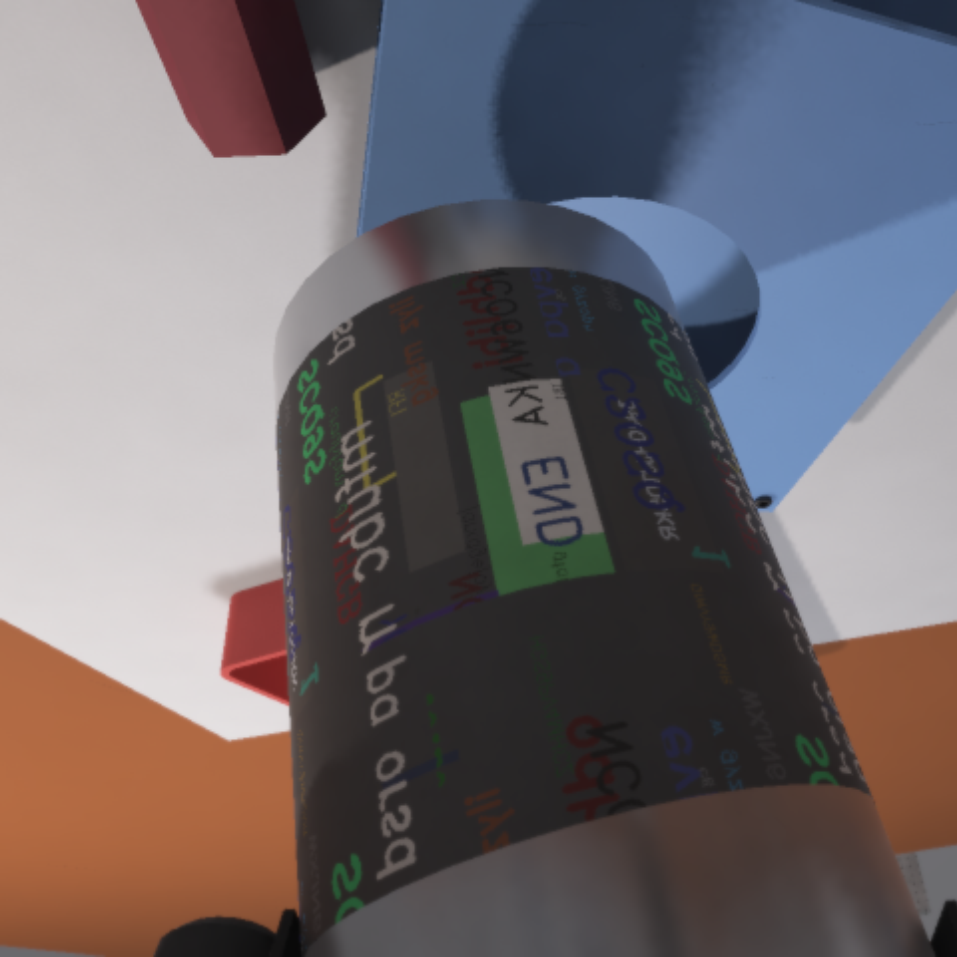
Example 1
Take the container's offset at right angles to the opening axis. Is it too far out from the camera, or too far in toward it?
Too far in toward the camera, 22 mm.
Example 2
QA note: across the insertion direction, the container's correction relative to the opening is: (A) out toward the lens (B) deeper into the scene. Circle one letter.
B
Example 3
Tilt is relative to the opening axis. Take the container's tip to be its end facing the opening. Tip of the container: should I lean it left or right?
Right.
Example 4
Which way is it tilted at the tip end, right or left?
left
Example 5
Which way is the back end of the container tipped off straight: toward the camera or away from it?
The back end is tipped toward the camera.
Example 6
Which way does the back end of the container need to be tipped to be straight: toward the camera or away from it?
The back end needs to be tipped away from the camera.
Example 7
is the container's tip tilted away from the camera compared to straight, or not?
yes
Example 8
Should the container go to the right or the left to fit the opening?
It should go to the right.
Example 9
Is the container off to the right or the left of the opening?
It's off to the left.
